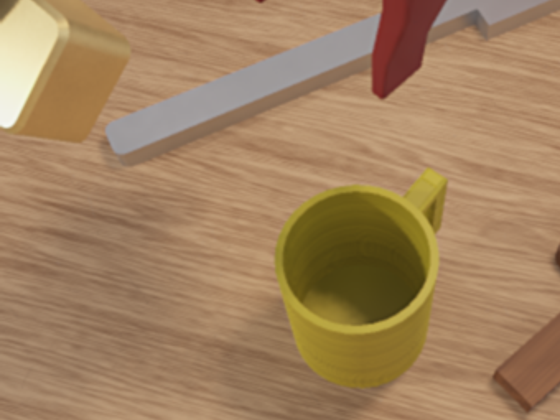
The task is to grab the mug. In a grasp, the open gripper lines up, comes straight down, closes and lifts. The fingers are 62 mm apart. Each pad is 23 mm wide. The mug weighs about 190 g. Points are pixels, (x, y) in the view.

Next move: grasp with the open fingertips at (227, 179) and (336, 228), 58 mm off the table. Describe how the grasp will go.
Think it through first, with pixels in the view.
Way in: a finger hits the mug at (350, 185).
Answer: A finger hits the mug on the way in.
